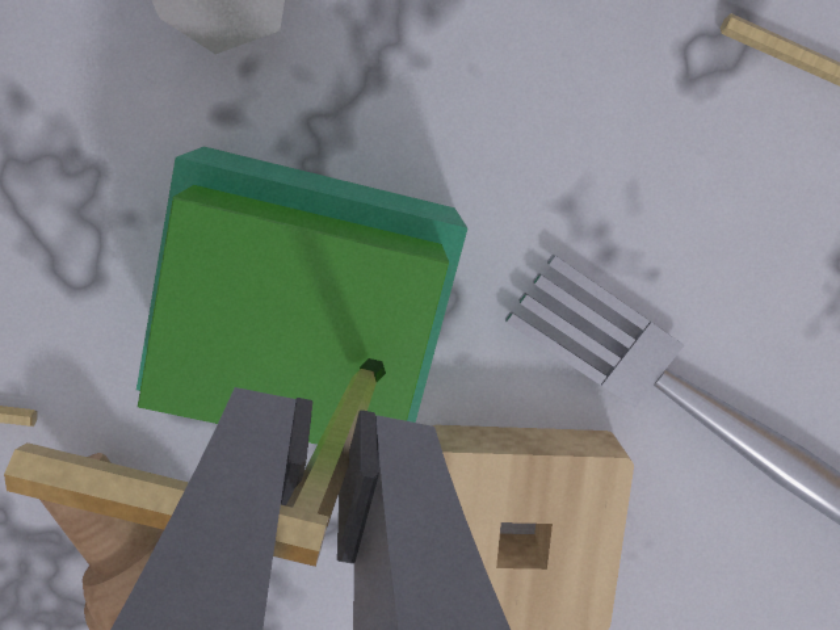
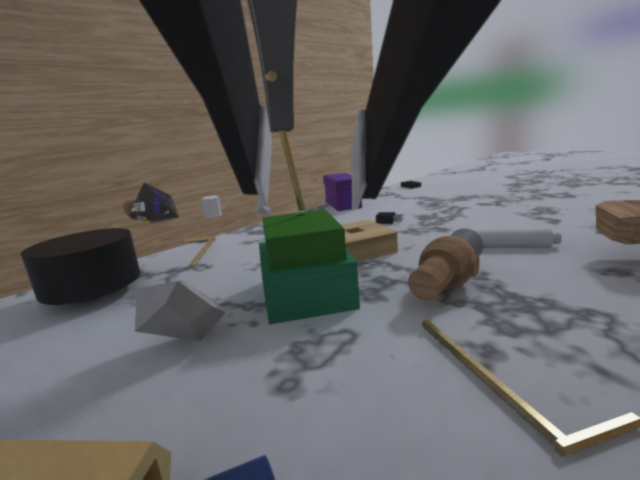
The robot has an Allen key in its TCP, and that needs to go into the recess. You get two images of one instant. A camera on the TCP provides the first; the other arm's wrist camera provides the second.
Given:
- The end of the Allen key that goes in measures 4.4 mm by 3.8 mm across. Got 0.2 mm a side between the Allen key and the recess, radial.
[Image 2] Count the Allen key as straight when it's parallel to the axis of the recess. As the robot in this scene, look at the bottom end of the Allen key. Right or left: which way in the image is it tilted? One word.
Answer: right
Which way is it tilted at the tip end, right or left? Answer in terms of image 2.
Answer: right
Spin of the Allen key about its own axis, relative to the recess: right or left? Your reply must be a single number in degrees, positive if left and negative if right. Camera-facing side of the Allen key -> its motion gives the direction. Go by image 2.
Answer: 0
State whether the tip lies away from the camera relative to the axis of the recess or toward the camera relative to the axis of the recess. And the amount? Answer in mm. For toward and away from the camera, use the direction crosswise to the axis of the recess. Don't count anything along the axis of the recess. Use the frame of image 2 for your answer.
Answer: toward, 1.2 mm
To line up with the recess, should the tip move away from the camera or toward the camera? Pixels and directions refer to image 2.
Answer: away
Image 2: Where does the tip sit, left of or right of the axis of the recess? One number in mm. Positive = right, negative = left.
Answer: 1.1
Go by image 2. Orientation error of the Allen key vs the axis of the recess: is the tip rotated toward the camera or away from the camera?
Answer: away
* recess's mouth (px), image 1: [372, 370]
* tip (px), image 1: [364, 380]
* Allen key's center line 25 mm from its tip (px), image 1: [350, 413]
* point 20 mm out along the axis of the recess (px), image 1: [372, 414]
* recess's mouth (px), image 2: [300, 215]
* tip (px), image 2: [302, 210]
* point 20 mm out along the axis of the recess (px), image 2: [296, 180]
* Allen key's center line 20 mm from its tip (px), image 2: [293, 176]
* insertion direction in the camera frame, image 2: [0.09, 0.95, 0.30]
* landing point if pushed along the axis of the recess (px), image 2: [302, 215]
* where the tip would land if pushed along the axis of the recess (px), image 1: [364, 373]
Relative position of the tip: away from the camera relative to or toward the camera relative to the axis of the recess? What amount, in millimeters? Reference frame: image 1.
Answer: away, 0.6 mm
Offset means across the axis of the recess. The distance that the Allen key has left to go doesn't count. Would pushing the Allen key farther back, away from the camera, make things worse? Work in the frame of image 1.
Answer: Yes
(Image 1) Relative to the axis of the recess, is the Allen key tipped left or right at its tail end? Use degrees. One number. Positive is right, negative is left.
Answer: -4
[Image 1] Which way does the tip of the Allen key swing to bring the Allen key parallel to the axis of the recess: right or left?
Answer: left
